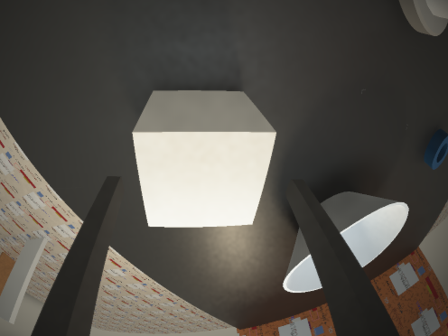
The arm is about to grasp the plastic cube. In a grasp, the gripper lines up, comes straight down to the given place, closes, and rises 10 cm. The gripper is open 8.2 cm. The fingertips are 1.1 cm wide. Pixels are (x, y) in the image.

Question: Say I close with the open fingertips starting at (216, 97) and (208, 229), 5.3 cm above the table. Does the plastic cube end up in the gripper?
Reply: Yes.
